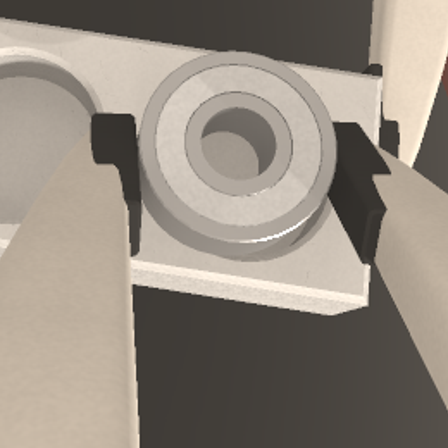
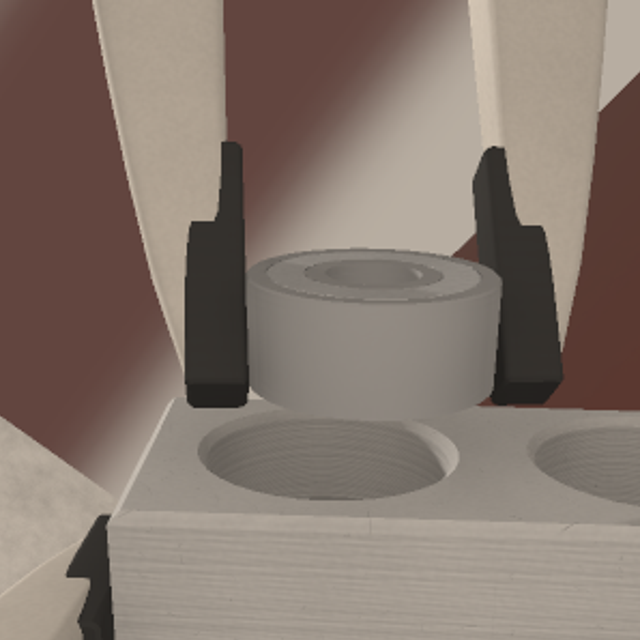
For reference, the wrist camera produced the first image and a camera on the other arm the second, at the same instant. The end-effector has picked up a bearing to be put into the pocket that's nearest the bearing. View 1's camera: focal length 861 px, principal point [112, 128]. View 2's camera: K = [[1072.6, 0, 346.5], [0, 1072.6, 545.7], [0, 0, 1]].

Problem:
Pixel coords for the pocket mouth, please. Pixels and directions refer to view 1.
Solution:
[246, 169]

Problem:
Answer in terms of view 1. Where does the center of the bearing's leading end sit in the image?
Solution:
[224, 164]

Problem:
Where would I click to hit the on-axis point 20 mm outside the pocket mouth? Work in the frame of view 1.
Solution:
[267, 140]

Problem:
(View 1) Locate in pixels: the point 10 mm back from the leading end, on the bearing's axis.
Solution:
[234, 149]

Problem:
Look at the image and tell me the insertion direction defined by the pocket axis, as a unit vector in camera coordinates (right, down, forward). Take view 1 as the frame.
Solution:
[-0.03, 0.28, 0.96]

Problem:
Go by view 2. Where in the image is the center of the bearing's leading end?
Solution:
[370, 379]

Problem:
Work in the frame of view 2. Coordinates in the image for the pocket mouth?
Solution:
[328, 449]

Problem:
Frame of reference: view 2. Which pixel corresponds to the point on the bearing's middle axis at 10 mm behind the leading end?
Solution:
[372, 304]

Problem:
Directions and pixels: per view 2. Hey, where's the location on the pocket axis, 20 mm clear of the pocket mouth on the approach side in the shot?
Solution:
[332, 301]

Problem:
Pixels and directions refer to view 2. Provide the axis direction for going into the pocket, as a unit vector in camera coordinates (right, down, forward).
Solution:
[-0.03, 0.90, 0.44]

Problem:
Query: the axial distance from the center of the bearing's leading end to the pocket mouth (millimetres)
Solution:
9.2

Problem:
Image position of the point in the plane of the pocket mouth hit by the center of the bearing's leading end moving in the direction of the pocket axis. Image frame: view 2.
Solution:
[367, 444]

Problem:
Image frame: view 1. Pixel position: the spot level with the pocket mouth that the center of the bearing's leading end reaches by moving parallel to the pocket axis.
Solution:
[216, 176]

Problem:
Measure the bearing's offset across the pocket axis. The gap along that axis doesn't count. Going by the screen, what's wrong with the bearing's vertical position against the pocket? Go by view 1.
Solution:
It's low

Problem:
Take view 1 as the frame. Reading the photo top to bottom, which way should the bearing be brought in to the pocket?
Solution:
Toward the top

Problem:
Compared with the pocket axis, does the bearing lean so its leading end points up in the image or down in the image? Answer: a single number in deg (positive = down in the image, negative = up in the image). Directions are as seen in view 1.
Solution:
0.6

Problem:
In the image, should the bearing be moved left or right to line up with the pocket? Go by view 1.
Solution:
Right

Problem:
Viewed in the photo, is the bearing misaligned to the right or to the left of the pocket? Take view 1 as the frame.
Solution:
Left
